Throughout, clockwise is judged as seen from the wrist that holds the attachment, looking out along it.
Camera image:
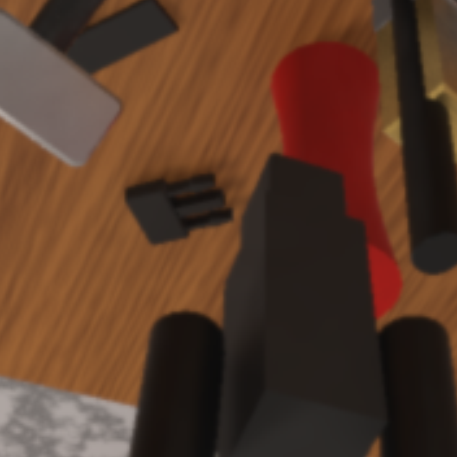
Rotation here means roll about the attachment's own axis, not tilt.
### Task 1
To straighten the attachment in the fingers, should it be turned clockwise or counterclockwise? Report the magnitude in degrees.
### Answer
20 degrees counterclockwise
